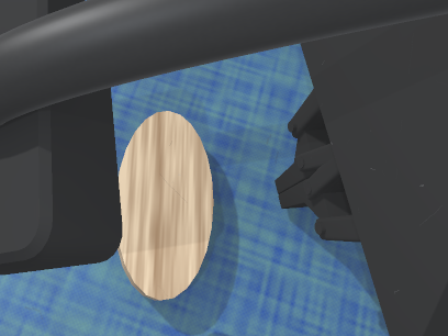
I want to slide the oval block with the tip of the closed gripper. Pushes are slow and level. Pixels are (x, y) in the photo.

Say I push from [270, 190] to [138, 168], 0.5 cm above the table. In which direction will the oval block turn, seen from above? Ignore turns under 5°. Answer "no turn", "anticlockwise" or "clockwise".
anticlockwise
